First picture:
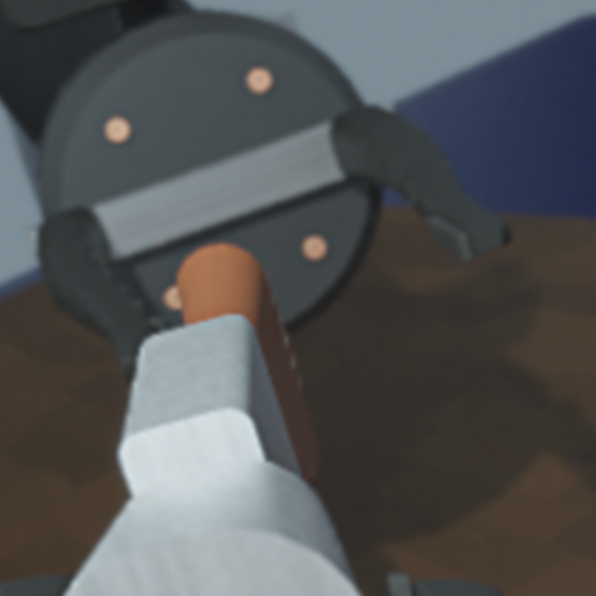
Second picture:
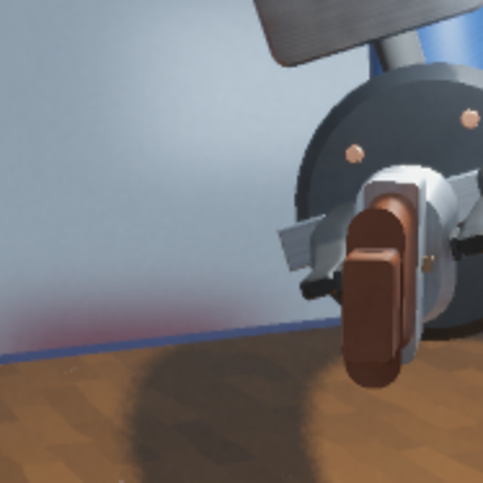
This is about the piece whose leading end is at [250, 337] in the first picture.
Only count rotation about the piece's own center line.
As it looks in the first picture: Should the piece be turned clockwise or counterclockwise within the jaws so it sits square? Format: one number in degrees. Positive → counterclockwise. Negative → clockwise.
-17

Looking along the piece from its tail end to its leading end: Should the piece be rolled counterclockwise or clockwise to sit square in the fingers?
clockwise

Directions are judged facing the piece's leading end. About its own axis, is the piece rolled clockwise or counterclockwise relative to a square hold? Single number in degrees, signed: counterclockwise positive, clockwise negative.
-17

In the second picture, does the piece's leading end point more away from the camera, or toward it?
toward
